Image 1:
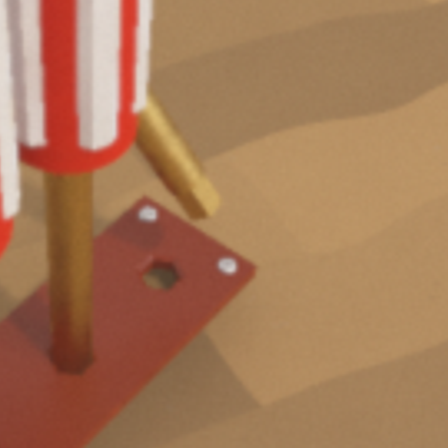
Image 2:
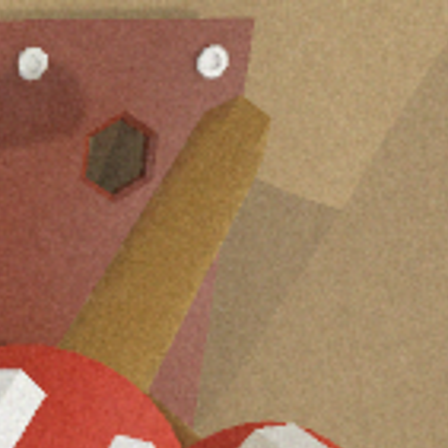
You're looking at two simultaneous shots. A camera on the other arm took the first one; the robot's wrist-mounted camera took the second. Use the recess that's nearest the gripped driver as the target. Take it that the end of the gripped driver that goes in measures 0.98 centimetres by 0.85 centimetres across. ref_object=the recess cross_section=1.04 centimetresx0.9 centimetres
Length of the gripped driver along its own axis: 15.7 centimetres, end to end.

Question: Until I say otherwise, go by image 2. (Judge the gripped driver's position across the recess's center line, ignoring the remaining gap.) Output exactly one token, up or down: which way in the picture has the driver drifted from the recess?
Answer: up
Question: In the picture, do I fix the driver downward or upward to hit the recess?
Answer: Fix it downward in the picture.
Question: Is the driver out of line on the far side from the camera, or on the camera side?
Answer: On the far side from the camera, 7.2 mm.
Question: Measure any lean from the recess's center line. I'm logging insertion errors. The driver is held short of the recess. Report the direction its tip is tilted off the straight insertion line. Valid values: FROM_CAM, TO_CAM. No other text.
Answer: FROM_CAM
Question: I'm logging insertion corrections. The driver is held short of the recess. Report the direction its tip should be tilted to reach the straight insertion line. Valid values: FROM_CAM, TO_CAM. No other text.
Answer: TO_CAM
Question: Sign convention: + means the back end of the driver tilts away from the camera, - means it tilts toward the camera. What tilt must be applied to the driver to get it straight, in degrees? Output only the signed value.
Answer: +23
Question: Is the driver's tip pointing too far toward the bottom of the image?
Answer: No
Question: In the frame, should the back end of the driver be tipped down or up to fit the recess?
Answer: up
